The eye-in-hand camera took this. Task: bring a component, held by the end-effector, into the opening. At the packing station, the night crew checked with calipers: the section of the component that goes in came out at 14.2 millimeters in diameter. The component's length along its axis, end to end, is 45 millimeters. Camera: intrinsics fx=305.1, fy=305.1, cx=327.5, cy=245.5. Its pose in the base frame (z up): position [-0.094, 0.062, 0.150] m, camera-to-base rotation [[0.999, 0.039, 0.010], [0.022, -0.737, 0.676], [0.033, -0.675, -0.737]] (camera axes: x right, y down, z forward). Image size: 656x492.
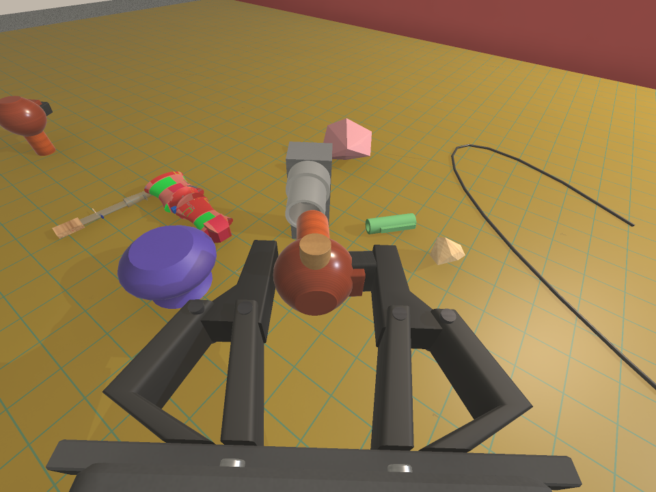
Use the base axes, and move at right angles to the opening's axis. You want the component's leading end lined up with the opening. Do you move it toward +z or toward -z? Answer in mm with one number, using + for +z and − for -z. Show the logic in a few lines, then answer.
Move to the right ≈ -3.7 mm, along [1.00, 0.00, -0.08]
Move further from the camera ≈ 7.0 mm, along [-0.08, 0.00, -1.00]
z: -3.7 × -0.08 + 7.0 × -1.0 = -6.7 mm
So: -6.7

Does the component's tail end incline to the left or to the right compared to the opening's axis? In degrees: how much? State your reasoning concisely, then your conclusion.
Tip at (312, 222)
30 mm back along its center line: (314, 272)
If it were straight, that would be at (307, 275)
The difference has a component of 6.3 px to the right
At about 2.61 px/mm, that's 6.3 / 2.61 = 2.4 mm
Its tail end leans asin(2.4 / 30) = 5° that way, so its tip points to the left
So: 5° right

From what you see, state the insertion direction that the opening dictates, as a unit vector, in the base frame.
[0.00, 1.00, 0.00]

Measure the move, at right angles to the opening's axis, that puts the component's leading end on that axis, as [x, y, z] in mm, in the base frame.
[-4.2, 0.0, -6.7]

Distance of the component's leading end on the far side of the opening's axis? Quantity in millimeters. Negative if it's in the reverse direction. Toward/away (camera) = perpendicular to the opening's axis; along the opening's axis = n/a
-7.0

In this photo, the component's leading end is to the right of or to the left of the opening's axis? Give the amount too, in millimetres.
3.7 mm right

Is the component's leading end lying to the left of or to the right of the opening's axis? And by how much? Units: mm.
3.7 mm right

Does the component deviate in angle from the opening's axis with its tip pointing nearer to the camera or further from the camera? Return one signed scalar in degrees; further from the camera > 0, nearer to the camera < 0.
4

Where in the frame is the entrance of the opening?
(305, 215)

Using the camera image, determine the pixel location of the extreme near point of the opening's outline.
(306, 203)

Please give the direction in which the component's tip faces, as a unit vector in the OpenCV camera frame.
[-0.07, -0.69, 0.72]

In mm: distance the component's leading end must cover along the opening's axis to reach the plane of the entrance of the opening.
11.5 mm

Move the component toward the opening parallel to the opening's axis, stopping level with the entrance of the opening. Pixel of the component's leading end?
(313, 205)

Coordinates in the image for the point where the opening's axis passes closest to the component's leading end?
(303, 232)
